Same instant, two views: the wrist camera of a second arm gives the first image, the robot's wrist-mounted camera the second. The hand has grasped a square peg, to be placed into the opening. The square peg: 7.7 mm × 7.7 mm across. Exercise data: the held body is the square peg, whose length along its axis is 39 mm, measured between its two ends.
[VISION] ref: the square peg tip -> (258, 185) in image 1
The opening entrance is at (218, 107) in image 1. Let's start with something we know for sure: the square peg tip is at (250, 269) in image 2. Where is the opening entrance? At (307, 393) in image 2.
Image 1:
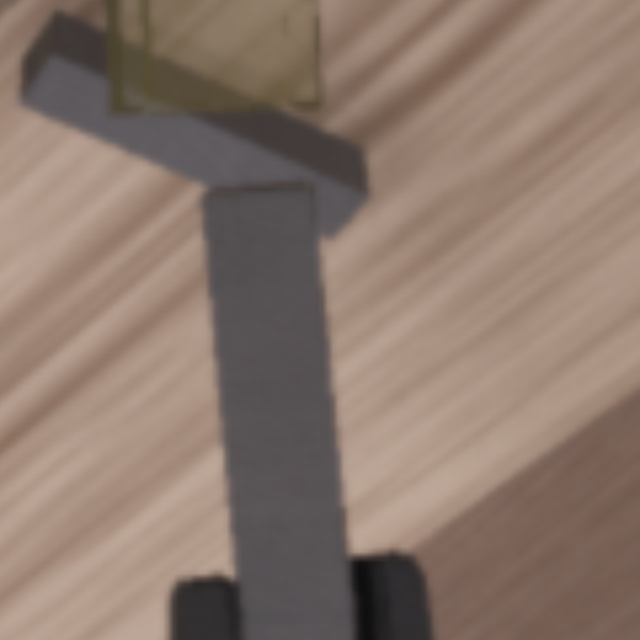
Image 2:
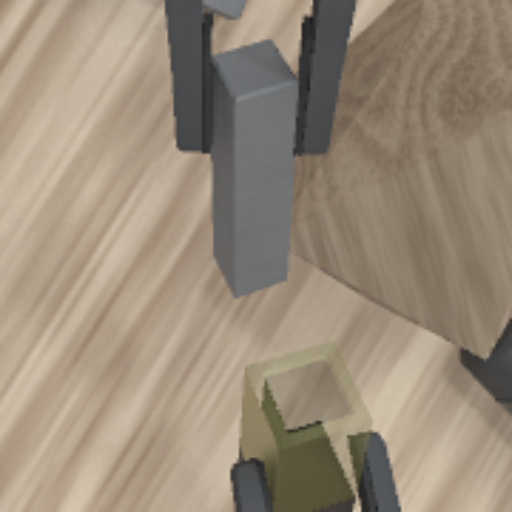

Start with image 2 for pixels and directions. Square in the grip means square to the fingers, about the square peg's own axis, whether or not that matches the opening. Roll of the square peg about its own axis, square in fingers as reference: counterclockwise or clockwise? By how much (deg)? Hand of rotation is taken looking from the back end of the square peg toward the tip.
counterclockwise, 24°
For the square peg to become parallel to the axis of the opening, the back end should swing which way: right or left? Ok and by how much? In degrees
right, 1°
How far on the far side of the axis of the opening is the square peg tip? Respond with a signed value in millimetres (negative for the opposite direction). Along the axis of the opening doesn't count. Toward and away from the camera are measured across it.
14.4
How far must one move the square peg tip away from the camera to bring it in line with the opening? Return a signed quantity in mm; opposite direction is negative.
-14.4
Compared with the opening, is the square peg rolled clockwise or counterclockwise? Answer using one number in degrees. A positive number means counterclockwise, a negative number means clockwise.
3
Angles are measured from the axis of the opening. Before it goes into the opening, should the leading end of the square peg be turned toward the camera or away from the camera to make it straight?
toward
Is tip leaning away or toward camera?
away
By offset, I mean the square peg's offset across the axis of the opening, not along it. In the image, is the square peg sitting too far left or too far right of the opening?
Left
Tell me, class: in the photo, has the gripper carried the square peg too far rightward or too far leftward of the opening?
It has carried it too far leftward.
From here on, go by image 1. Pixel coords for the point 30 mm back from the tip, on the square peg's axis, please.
(297, 613)
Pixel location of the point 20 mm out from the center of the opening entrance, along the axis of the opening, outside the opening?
(231, 423)
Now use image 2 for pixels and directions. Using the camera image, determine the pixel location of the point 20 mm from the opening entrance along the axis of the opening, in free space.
(320, 301)
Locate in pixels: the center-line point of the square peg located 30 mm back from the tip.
(252, 122)
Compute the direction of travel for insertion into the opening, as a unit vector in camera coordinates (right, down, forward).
[-0.05, 0.72, 0.69]
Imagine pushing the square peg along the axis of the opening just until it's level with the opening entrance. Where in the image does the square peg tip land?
(248, 297)
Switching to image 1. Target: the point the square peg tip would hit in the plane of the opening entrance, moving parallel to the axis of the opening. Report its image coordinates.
(254, 97)
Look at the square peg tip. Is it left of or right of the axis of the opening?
right
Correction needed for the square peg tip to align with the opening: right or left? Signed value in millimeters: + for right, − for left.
-2.5
